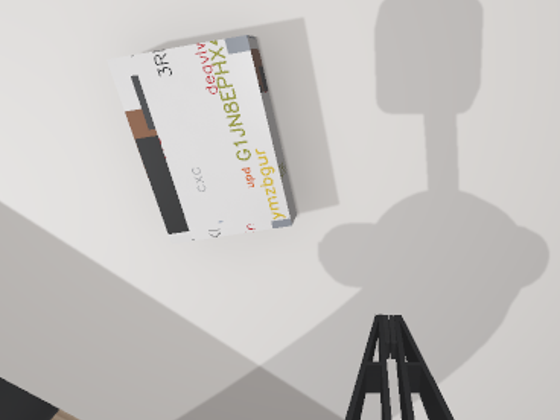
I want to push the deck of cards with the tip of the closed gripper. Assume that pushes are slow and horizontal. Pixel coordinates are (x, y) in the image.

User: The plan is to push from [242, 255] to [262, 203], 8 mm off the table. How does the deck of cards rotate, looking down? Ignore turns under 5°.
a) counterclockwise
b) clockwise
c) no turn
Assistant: a
